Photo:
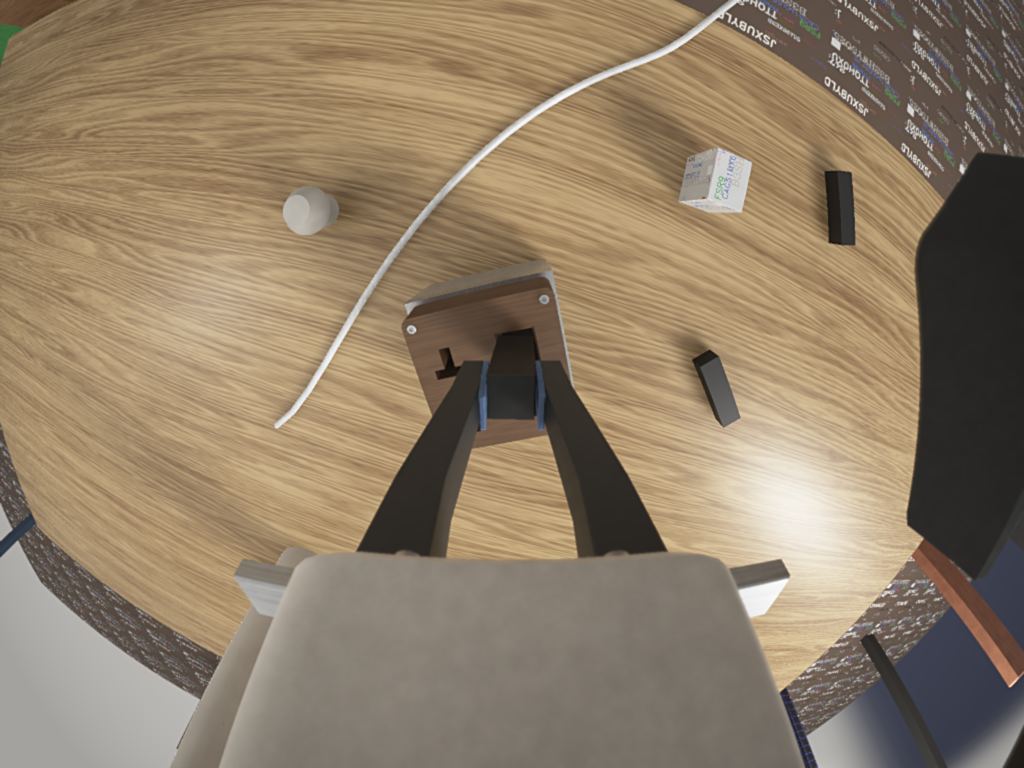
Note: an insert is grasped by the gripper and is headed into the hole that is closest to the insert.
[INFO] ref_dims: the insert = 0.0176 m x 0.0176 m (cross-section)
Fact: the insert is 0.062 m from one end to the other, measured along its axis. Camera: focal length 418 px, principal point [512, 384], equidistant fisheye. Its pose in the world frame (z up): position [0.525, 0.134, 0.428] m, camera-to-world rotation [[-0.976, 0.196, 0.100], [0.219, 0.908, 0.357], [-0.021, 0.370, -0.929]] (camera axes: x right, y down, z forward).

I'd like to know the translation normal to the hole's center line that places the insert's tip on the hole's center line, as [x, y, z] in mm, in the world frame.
[-1.3, -0.2, 0.0]
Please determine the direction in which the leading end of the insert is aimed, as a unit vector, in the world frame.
[-0.01, 0.04, -1.00]
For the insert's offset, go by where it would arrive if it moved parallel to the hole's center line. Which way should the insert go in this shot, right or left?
It should go right.
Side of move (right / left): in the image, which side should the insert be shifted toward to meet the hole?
Right
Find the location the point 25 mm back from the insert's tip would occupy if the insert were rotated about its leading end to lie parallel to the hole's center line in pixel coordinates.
[516, 374]
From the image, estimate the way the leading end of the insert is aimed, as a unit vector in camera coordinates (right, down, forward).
[0.04, -0.33, 0.94]
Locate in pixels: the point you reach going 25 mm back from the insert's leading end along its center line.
[514, 367]
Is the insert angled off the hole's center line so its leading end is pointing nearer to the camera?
no
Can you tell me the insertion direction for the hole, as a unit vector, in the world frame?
[0.00, -0.10, -1.00]
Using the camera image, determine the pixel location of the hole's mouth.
[518, 348]
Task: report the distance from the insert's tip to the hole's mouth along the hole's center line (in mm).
5.1
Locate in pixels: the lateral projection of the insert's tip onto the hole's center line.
[518, 351]
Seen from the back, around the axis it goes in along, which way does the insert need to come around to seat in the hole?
Counterclockwise
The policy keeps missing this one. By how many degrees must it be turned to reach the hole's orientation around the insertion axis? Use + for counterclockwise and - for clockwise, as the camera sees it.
13°
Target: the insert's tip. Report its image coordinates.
[515, 352]
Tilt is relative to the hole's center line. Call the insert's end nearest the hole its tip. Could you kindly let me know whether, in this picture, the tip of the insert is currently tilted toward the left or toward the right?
The tip is tilted toward the right.
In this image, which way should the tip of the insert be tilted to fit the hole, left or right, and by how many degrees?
Left, 2 degrees
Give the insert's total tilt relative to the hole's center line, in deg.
8
